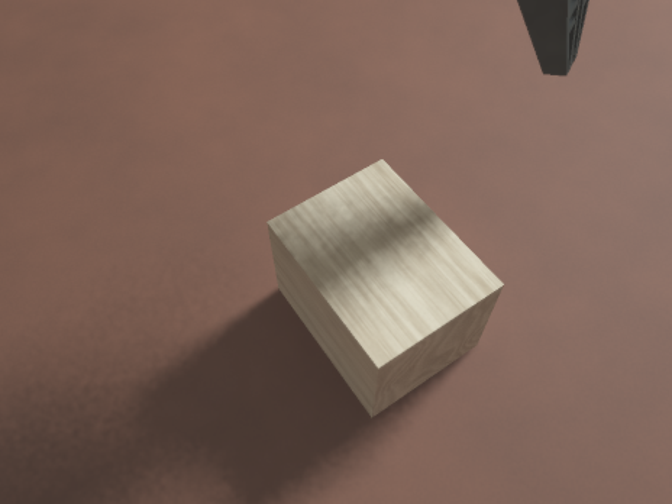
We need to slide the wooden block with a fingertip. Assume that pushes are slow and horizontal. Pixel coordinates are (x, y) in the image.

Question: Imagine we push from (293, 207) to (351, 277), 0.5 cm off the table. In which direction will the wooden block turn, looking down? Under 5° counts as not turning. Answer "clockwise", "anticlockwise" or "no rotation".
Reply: no rotation
